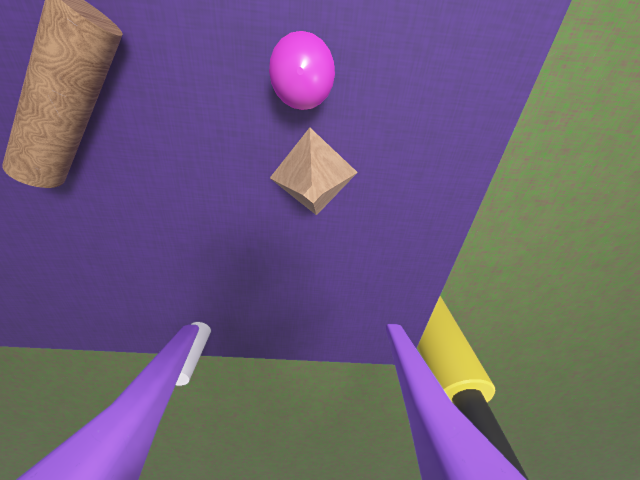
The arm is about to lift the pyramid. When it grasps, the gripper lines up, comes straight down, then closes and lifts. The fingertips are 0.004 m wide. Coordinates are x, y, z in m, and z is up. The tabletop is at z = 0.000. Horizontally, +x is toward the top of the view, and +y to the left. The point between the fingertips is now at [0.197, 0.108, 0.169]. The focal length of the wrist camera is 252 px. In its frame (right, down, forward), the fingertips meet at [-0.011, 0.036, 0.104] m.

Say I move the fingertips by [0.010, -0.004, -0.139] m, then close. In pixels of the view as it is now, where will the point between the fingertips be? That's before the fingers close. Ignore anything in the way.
[310, 189]

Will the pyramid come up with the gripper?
No
